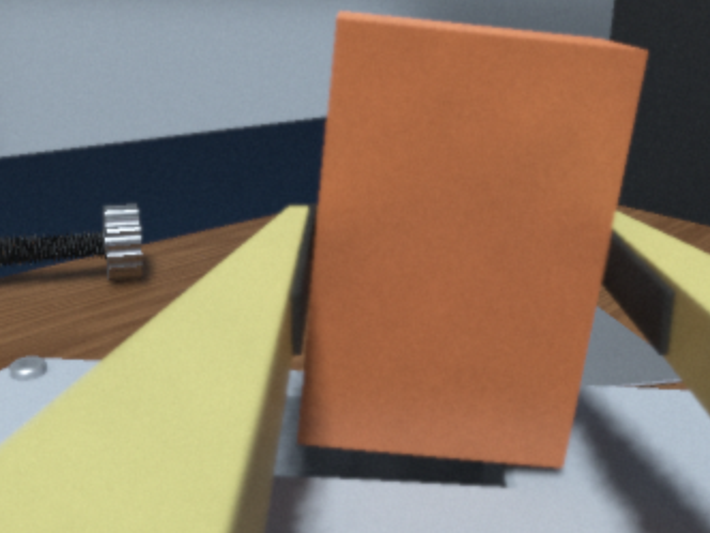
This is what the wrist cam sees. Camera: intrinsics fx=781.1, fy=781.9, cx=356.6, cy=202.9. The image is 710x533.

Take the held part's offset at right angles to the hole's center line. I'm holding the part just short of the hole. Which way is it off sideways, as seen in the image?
Right.
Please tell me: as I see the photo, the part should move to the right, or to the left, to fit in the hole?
To the left
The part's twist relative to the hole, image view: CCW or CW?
CCW
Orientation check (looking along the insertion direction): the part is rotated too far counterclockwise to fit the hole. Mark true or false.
True
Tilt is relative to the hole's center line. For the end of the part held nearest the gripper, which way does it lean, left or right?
right
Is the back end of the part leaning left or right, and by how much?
Right, 4°
